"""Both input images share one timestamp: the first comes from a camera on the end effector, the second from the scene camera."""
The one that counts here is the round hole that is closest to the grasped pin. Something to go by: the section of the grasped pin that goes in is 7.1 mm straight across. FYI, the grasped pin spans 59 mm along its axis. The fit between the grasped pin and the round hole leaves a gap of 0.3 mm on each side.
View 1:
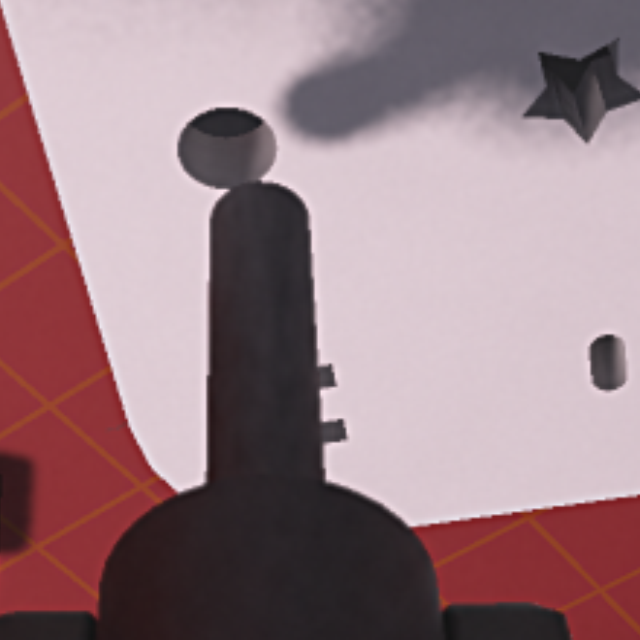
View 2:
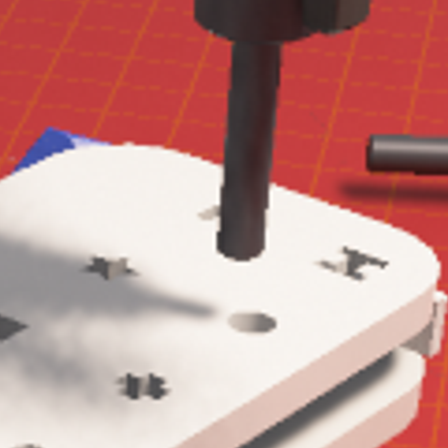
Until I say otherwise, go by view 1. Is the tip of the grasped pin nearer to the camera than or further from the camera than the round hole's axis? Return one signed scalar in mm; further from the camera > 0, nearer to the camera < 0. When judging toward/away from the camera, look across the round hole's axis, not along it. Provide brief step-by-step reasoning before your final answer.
View 1: tip at (259, 219), round hole at (227, 149)
View 2: tip at (239, 251), round hole at (251, 322)
Let g be the gap along the axis, d the offset away from view 1's camera, and s the offset to the right in view 1
s ≈ 2.2 mm
In view 1 it looks 5.0 mm out along the axis: 0.57 g + 0.82 d - 0.01 s = 5.0
In view 2 it looks 10.2 mm out along the axis: 0.89 g + 0.34 d + 0.3 s = 10.2
Solving: g = 11.4 mm, d = -1.8 mm
Answer: -1.8
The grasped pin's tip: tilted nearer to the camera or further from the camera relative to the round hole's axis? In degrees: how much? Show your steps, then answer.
If it were straight, the grasped pin would be seen about 37° from end-on
It's seen about 35° from end-on
Its rear end leans 37 - 35 = 2° nearer to the camera, so its tip points further from the camera
Answer: Further, 2 degrees
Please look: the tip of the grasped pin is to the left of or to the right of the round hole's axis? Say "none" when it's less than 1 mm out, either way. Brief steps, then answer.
Tip at (259, 219), round hole at (227, 149)
Gap along the axis ≈ 11.5 mm
Pushed straight in, it lands at (256, 127)
Its miss has a component of 29.5 px to the right
Scale that way ≈ 13.22 px/mm
Offset = 29.5 / 13.22 = 2.2 mm
Answer: Right
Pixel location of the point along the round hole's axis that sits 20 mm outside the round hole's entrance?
(230, 318)
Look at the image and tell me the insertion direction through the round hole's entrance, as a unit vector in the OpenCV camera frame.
[-0.01, -0.61, 0.80]
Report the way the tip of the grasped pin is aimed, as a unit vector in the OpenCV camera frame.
[0.01, -0.57, 0.82]
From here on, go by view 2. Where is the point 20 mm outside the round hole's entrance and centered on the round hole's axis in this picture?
(265, 200)
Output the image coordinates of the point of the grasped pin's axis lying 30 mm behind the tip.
(256, 61)
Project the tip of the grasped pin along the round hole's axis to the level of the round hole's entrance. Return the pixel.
(232, 320)
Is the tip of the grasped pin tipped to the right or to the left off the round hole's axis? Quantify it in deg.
Right, 1 degree
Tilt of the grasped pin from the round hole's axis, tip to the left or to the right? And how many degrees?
Right, 1 degree
